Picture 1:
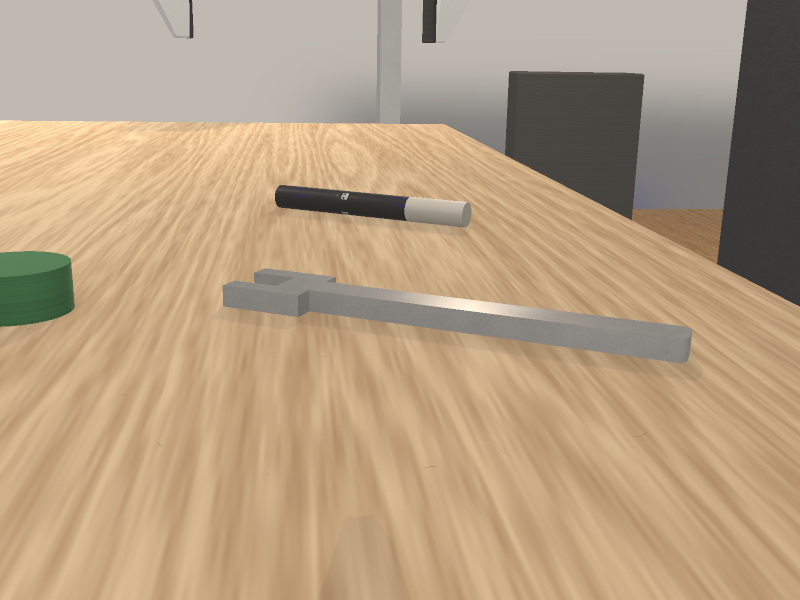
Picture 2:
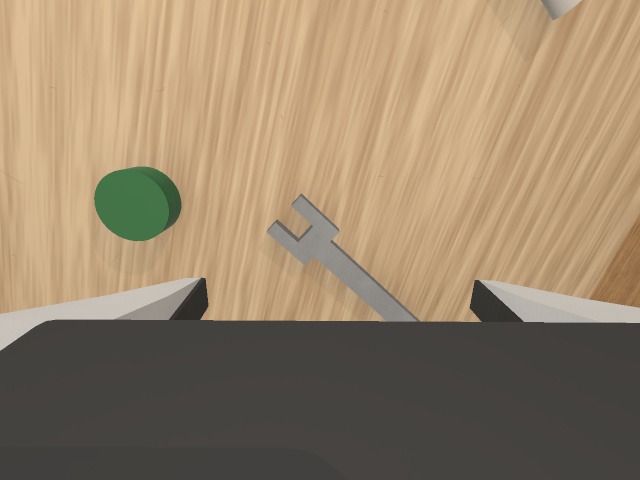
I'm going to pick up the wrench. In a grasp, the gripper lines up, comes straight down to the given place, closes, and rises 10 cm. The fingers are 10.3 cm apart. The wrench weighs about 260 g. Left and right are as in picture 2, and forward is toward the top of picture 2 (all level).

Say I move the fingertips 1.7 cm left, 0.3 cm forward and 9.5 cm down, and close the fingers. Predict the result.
The fingers miss it, and close on air.

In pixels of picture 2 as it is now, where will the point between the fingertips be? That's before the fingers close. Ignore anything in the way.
(305, 220)

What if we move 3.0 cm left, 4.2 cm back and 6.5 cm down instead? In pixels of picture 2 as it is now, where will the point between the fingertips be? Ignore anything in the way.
(283, 303)

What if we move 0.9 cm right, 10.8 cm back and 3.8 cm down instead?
(346, 420)
